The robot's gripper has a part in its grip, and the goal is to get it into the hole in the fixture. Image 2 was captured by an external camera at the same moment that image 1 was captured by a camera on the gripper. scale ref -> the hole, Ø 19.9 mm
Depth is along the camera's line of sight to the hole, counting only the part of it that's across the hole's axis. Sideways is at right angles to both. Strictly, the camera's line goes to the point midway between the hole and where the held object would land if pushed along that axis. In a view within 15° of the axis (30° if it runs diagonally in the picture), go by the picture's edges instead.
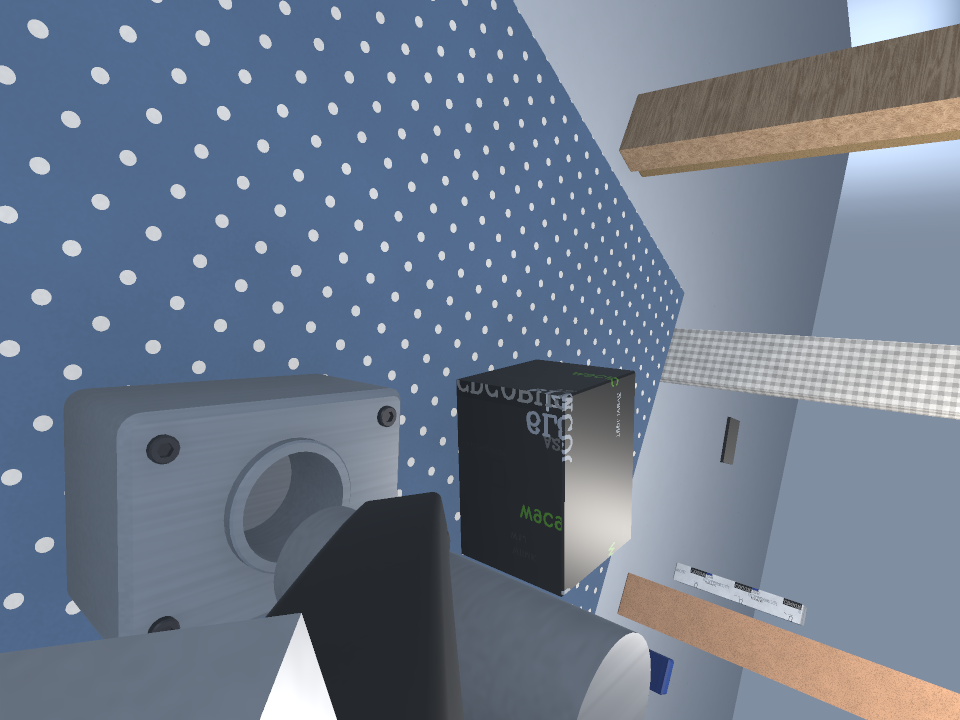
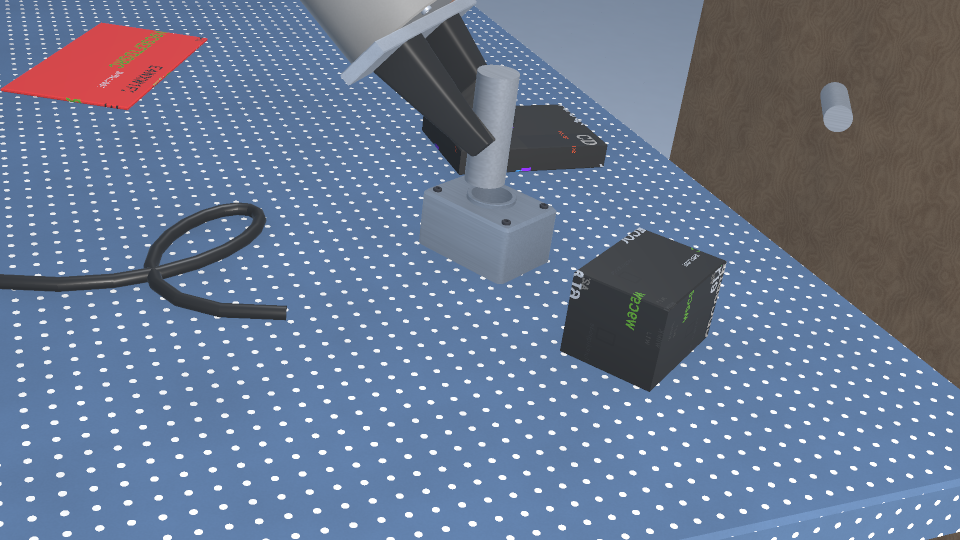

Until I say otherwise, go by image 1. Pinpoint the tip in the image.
(326, 562)
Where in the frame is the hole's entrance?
(296, 506)
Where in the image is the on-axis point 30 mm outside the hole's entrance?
(410, 561)
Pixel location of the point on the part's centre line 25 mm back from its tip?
(430, 621)
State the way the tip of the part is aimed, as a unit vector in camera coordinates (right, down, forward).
[-0.76, -0.10, 0.64]
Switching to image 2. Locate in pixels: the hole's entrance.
(491, 194)
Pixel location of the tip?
(484, 179)
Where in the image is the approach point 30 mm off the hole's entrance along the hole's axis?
(499, 136)
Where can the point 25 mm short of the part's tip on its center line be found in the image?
(491, 130)
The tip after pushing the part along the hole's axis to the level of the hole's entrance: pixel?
(482, 197)
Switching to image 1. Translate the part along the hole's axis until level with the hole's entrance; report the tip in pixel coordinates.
(296, 545)
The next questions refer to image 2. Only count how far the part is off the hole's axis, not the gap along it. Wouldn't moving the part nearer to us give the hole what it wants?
No
